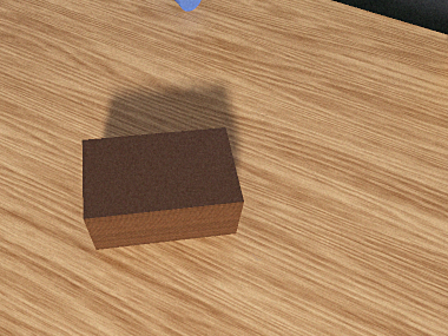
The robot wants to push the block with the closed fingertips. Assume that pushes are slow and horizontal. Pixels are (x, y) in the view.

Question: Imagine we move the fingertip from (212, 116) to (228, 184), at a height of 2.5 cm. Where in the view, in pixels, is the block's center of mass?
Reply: (161, 188)

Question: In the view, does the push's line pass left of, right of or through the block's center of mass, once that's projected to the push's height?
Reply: Right of it

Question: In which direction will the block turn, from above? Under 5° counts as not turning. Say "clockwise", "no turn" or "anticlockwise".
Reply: clockwise
